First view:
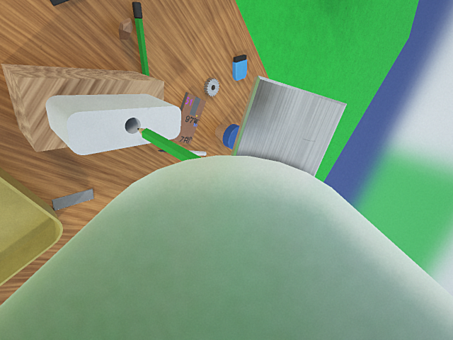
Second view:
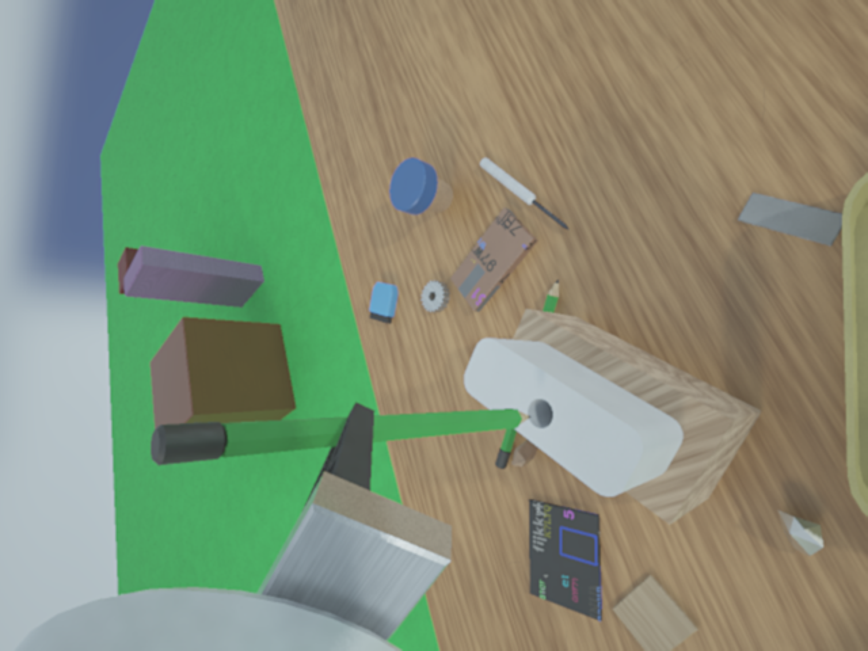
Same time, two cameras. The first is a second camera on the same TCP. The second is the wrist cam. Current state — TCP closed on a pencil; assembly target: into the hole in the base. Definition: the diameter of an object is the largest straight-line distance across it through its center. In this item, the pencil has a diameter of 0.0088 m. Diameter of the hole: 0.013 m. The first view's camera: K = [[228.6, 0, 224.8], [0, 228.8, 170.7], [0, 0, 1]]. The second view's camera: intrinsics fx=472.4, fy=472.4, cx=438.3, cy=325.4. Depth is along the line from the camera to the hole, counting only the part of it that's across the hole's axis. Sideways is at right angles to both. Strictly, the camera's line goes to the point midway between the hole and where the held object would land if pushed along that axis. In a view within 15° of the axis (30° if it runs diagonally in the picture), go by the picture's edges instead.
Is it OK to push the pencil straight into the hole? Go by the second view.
Yes. It's lined up and straight, so push it straight in.
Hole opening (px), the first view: (133, 125)
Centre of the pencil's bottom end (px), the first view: (137, 128)
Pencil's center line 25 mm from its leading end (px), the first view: (157, 139)
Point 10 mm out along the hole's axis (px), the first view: (139, 129)
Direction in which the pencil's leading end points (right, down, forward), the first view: [-0.75, -0.41, 0.52]
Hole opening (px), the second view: (540, 413)
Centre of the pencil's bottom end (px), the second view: (529, 416)
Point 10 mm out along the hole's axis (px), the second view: (527, 415)
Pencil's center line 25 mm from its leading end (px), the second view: (492, 419)
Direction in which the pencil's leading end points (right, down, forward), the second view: [0.71, 0.09, 0.69]
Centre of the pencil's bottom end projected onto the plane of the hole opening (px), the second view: (541, 415)
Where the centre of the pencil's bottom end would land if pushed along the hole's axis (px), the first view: (132, 125)
